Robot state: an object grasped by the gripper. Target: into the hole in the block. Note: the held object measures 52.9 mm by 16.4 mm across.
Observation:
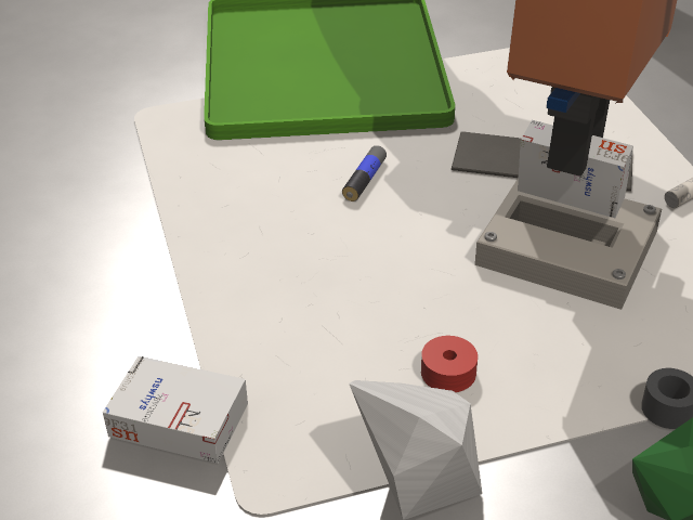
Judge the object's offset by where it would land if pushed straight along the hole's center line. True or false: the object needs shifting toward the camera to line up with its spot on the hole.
True
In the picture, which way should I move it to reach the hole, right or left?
left
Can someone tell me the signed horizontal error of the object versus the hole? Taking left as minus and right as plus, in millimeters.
+1.4 mm
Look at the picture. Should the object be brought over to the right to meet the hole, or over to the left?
left
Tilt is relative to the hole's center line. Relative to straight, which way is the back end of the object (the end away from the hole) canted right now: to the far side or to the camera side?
Camera side
